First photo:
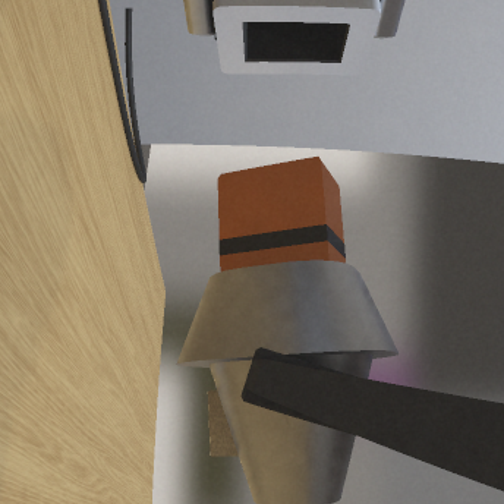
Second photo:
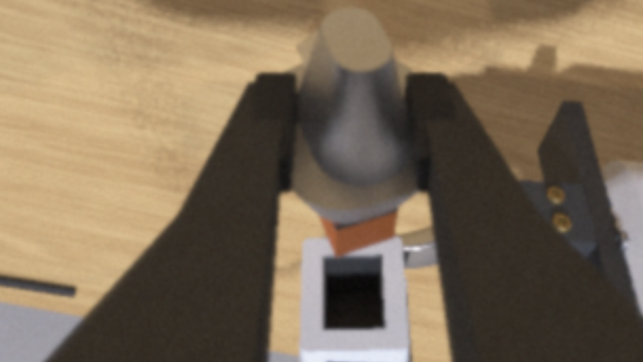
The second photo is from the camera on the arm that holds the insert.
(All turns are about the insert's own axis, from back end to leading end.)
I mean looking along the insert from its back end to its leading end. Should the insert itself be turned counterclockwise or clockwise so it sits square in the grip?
Clockwise
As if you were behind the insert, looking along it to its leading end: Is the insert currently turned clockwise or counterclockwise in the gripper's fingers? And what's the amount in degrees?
Counterclockwise, 20°
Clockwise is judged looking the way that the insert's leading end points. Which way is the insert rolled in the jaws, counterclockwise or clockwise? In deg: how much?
Counterclockwise, 20°
